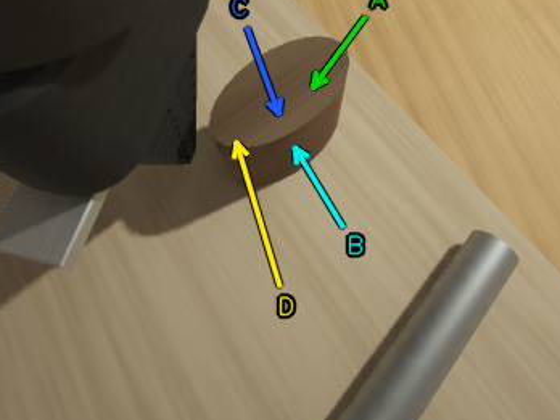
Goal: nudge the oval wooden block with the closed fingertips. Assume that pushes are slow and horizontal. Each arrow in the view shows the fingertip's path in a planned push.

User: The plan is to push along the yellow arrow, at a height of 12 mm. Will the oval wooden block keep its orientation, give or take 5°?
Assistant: No.
